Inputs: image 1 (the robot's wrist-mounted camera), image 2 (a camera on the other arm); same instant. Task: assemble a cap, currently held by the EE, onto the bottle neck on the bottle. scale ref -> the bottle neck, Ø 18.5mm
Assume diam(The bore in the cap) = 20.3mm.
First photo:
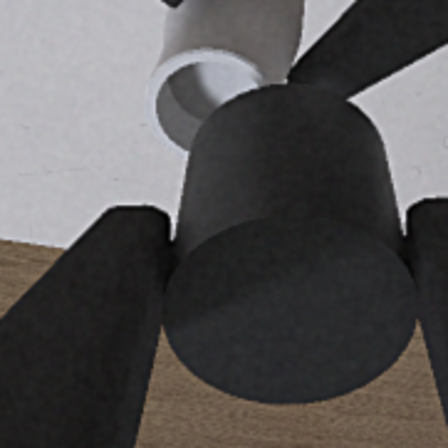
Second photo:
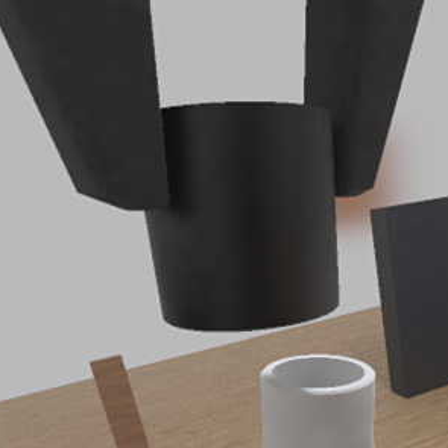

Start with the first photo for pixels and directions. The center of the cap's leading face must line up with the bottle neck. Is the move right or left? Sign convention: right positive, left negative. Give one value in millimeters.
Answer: -11.0
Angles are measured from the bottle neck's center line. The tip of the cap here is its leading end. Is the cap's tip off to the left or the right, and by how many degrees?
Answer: The left, 4°
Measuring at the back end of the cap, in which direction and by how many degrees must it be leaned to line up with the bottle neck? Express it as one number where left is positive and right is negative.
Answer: +4°
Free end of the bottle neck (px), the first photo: (211, 111)
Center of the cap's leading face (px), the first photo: (287, 168)
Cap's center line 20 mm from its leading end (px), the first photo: (290, 286)
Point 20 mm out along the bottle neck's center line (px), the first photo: (186, 201)
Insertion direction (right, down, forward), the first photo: [0.02, -0.44, 0.90]
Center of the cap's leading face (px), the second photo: (253, 308)
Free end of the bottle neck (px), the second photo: (318, 371)
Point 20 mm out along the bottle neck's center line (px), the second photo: (317, 244)
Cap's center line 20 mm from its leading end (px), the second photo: (236, 154)
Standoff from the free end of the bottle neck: 11.6 mm
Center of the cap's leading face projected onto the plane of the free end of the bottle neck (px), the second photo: (256, 385)
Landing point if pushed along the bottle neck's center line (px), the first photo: (292, 119)
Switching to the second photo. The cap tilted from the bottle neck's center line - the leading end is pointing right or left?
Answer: Right
